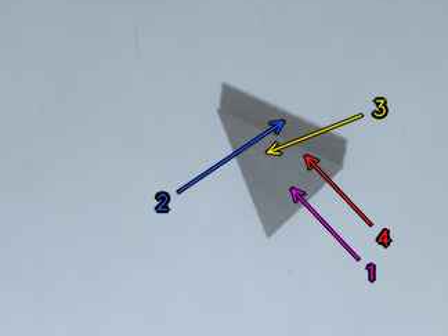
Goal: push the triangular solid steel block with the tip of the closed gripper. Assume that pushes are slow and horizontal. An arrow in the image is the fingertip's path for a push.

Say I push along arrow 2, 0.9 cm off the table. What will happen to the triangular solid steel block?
It slides, and turns clockwise by about 50° (seen from above).
